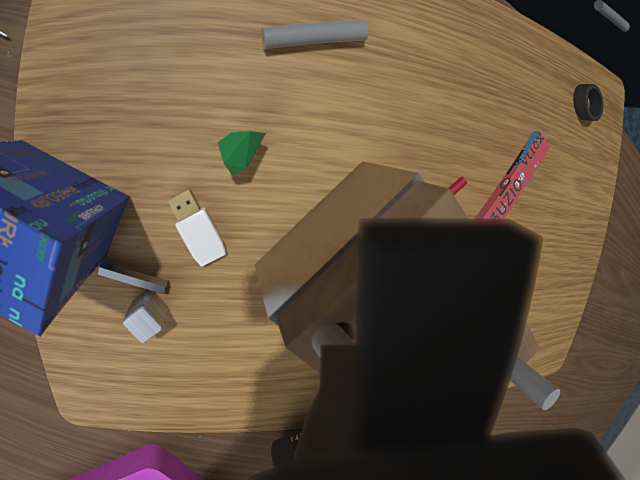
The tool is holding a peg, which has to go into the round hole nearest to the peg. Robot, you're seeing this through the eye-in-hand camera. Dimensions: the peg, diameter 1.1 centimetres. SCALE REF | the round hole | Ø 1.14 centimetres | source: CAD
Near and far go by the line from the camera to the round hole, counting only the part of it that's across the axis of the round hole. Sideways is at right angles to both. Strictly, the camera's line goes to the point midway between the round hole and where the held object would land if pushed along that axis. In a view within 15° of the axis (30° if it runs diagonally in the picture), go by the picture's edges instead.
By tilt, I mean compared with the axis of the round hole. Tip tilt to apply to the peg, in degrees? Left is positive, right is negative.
-5°

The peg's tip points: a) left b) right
a

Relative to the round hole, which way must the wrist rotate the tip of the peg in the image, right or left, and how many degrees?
Right, 5 degrees

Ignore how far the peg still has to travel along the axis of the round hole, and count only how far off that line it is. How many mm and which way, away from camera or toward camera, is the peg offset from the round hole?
4.1 mm toward the camera.

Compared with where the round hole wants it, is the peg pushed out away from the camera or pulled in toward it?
Pulled in

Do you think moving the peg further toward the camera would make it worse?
Yes

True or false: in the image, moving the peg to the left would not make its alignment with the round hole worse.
False

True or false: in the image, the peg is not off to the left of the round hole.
False
